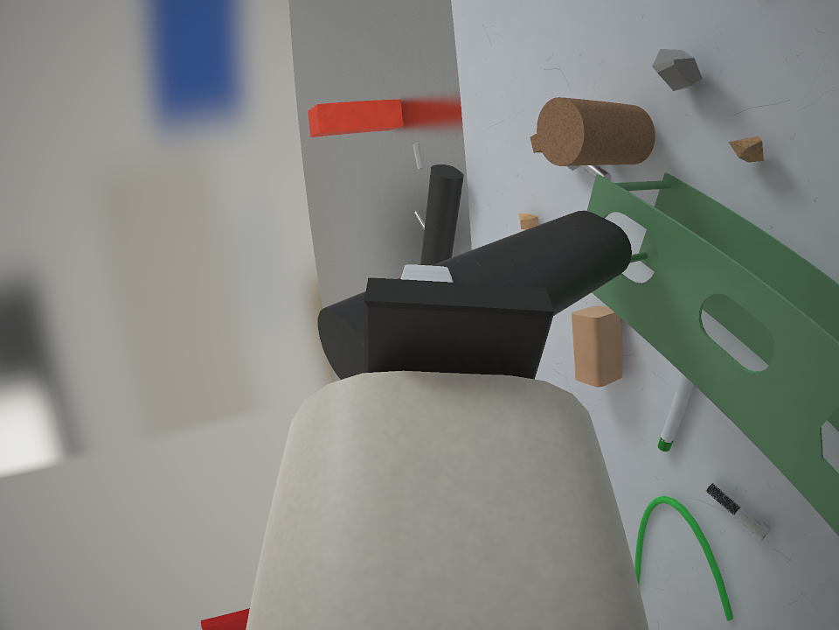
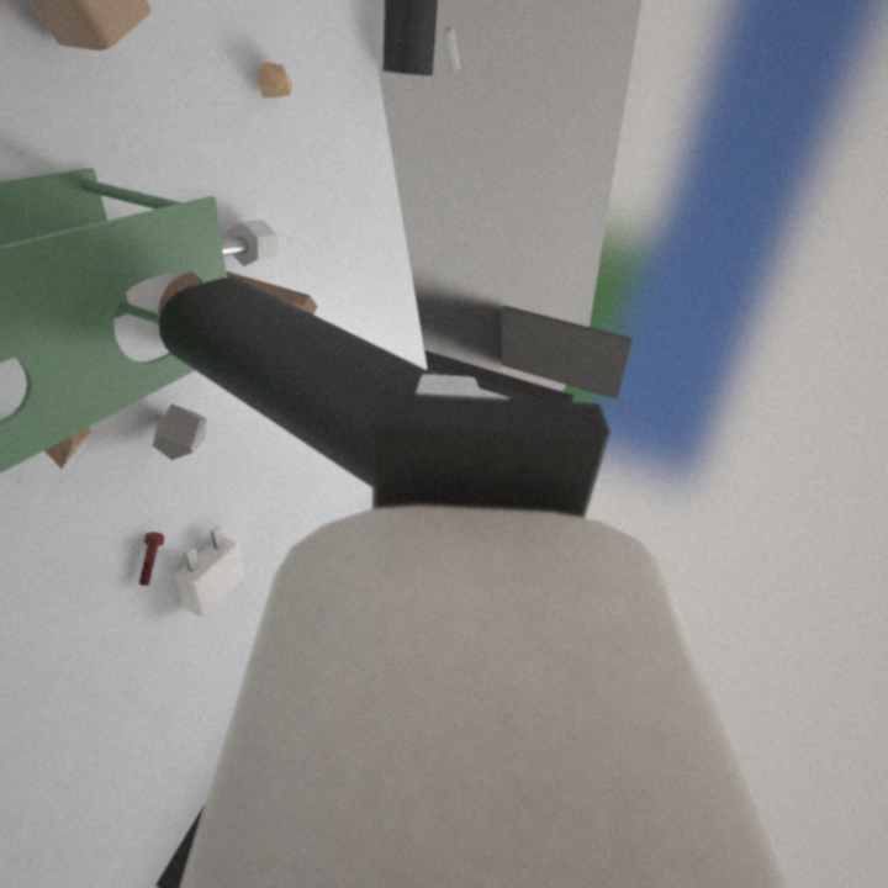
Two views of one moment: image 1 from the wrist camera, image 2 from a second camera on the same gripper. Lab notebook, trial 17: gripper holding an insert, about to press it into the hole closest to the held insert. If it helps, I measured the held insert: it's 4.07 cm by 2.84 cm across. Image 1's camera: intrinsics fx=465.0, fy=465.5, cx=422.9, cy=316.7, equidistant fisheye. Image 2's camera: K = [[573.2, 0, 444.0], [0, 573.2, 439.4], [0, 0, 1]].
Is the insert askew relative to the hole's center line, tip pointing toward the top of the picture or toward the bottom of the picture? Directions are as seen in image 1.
Up

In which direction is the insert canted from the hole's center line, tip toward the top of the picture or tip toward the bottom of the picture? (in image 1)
Up

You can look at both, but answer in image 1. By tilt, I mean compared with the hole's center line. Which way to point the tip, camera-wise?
Toward the camera.

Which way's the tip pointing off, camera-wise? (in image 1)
Away from the camera.

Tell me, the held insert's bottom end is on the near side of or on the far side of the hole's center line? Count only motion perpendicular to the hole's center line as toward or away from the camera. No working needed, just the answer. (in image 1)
Far side
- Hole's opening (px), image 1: (625, 247)
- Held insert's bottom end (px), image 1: (596, 243)
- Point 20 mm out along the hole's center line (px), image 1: (599, 252)
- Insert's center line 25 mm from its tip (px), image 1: (569, 256)
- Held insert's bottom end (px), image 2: (212, 319)
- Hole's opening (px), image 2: (166, 316)
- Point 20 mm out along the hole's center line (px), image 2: (207, 330)
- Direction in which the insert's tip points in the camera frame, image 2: [-0.76, -0.42, 0.49]
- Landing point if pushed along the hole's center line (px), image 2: (182, 309)
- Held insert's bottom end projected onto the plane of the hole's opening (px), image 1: (615, 239)
